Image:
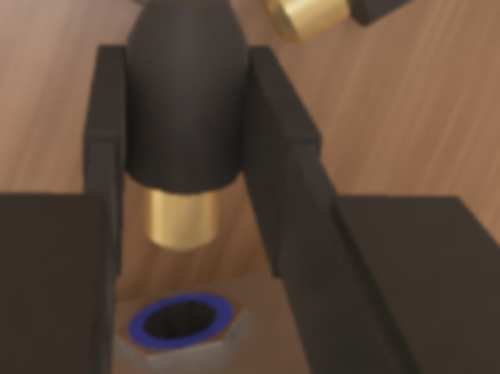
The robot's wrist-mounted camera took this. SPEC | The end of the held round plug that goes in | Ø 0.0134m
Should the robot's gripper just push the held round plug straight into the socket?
No. Tilt the held round plug's back end 12 deg left and 10 deg to the far side, pivoting on its tip. Move the held round plug 3.1 mm left and 5.2 mm to the near side. Then guide it straight in.

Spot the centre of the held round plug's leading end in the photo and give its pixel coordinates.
(180,237)

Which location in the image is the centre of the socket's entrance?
(179,319)

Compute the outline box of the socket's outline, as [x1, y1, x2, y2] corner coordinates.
[142, 300, 217, 340]

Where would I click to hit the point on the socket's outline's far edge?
(176,302)

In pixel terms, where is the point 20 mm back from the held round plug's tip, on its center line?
(183,136)

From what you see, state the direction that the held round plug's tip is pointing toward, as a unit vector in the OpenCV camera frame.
[-0.02, 0.94, 0.35]

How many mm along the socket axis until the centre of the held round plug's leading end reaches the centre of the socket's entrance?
13.1 mm

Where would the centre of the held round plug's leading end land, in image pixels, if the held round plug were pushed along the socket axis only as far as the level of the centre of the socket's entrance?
(193,303)
